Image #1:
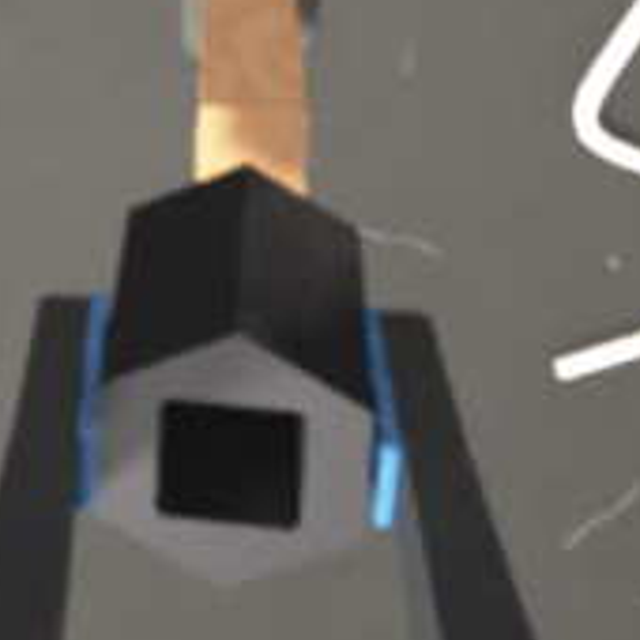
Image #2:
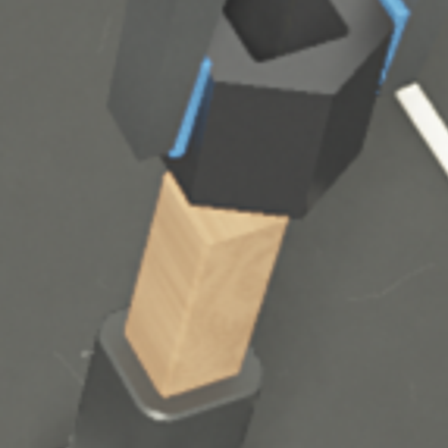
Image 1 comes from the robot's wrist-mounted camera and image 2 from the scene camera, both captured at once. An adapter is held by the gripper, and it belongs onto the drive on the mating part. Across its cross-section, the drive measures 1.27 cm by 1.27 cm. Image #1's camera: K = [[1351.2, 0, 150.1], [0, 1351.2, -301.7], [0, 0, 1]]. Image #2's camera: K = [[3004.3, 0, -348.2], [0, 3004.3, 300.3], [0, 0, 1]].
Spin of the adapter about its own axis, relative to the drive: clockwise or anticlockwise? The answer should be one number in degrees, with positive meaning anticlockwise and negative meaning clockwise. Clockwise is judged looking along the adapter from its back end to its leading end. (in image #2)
-1
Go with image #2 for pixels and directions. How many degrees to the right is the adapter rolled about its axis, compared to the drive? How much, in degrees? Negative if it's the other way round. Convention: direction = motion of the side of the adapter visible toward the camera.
-1
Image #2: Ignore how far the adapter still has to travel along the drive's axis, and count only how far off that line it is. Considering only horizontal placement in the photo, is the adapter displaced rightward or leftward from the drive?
It's displaced rightward.
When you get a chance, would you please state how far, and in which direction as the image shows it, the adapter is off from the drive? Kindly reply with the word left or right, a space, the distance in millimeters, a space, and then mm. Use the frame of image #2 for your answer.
right 0.9 mm
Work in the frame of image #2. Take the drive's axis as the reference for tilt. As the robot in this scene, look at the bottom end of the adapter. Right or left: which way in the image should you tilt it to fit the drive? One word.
left
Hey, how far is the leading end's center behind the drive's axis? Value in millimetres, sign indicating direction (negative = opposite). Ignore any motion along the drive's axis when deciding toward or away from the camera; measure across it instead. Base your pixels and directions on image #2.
-3.3
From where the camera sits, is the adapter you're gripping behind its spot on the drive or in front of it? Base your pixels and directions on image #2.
In front
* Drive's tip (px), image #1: (252, 156)
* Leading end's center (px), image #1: (240, 274)
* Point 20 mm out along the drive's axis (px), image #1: (254, 273)
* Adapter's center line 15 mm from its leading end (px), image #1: (234, 379)
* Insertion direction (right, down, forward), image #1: [0.06, -0.28, 0.96]
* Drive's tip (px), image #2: (226, 196)
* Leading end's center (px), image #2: (250, 139)
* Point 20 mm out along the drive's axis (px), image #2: (254, 101)
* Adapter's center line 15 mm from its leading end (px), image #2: (267, 64)
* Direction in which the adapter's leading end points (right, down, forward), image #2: [0.02, 0.58, 0.82]
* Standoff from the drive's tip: 16.4 mm
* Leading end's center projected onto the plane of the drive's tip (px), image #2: (228, 216)
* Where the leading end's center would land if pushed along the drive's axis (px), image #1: (239, 178)
